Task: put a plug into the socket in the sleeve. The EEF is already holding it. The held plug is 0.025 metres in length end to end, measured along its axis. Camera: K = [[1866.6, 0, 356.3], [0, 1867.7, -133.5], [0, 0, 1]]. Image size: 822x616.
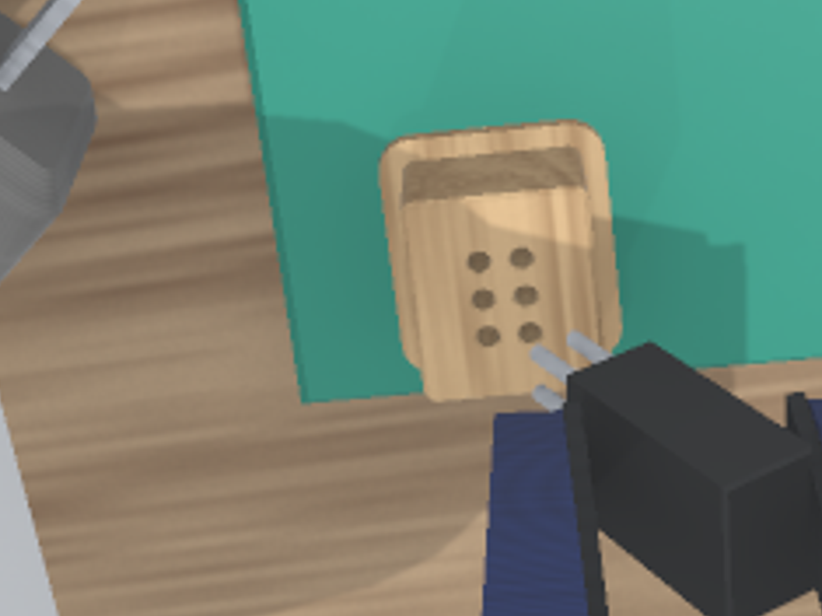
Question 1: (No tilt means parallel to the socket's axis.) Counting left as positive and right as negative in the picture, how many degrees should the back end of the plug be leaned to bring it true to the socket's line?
32°

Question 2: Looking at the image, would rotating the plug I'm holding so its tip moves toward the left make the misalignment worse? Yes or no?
Yes

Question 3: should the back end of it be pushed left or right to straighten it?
left

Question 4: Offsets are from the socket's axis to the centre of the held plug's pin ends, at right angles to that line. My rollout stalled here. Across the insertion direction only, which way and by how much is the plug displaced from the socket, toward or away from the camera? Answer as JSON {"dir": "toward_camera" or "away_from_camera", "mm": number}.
{"dir": "away_from_camera", "mm": 3.6}

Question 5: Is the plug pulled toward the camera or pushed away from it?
pushed

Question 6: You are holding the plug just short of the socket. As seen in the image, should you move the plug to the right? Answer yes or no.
No
